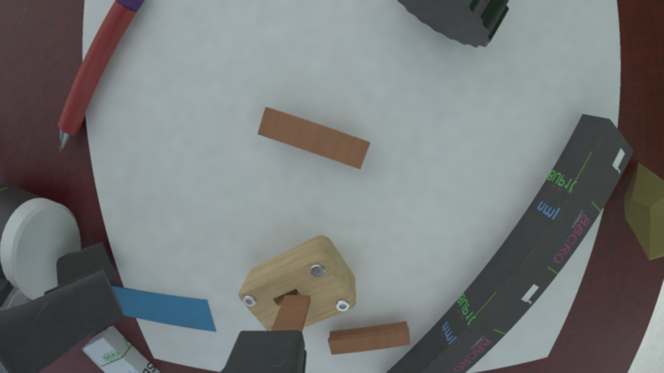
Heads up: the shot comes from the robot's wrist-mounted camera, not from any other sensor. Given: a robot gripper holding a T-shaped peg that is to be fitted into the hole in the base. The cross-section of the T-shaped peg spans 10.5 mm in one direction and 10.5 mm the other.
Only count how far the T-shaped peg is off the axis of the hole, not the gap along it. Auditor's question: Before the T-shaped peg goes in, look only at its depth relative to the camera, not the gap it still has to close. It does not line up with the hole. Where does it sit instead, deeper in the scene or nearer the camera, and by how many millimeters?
Nearer the camera, 1.9 mm

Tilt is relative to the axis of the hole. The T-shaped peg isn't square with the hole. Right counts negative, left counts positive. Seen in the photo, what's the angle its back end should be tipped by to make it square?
-3.8°

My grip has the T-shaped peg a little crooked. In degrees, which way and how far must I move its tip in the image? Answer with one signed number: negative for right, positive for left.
3.8°

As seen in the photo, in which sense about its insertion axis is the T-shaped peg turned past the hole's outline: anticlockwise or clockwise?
clockwise

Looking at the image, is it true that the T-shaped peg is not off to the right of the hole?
No

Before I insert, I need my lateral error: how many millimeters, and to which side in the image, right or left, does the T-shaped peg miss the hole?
3.0 mm, right
